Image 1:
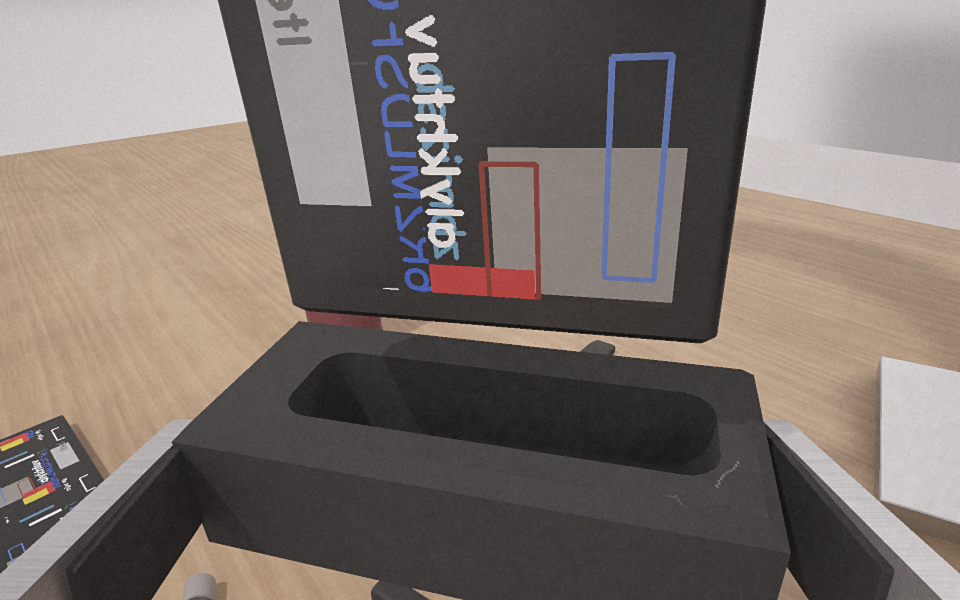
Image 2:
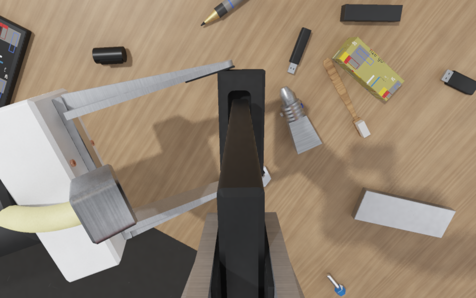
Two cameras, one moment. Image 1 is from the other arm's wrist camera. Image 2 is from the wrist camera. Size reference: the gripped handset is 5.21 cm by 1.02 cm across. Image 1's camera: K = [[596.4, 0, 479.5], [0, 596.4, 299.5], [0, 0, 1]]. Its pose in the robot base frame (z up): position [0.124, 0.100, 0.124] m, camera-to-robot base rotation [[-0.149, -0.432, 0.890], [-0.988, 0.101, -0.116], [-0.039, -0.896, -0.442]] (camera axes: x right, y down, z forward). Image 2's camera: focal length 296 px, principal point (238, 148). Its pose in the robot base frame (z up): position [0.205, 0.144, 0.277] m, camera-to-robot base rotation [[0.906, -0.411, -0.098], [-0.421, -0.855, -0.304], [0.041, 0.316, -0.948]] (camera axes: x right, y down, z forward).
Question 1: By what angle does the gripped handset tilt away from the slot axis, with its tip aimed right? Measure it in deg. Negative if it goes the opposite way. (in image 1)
1.1
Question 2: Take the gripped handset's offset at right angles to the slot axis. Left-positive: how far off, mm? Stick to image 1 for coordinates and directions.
-0.6 mm
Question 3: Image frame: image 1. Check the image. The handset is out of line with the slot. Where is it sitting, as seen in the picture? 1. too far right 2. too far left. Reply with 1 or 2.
1
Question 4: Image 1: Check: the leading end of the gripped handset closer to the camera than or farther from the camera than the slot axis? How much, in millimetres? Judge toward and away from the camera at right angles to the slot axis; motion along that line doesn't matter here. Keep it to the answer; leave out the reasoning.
Farther, 0.4 mm
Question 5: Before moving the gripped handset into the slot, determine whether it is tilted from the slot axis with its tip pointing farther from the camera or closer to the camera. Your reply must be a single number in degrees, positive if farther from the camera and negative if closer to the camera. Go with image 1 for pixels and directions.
0.7
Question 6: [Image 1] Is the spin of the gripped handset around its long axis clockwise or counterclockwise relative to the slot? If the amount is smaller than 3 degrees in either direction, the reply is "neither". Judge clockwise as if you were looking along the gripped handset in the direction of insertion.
neither
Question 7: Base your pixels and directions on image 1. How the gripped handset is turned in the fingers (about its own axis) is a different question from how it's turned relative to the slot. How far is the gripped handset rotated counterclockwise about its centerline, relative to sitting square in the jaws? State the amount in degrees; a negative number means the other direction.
0.4
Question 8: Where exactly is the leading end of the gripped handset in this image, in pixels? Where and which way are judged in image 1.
(493, 311)
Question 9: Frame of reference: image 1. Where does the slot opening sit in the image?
(493, 403)
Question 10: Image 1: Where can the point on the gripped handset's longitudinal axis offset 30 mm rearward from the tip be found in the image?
(477, 56)
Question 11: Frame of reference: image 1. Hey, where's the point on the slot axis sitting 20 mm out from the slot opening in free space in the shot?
(487, 271)
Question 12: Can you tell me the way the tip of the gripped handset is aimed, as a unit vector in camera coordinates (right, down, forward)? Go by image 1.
[0.07, 0.88, 0.48]
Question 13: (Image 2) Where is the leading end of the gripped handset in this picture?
(240, 138)
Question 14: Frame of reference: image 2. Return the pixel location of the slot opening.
(239, 132)
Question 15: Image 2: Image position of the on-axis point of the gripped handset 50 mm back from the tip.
(241, 165)
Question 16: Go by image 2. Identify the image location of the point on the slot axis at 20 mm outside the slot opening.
(240, 140)
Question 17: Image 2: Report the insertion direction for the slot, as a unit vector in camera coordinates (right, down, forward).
[-0.01, -0.32, 0.95]
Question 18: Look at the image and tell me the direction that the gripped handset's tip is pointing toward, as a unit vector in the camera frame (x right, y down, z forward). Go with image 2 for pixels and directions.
[0.01, -0.30, 0.95]
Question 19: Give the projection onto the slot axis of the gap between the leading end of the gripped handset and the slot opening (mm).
14.2 mm
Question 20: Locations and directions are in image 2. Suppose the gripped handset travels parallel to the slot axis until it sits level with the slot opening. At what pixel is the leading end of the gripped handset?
(240, 132)
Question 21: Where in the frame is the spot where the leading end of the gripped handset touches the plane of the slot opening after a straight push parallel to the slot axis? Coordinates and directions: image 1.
(497, 401)
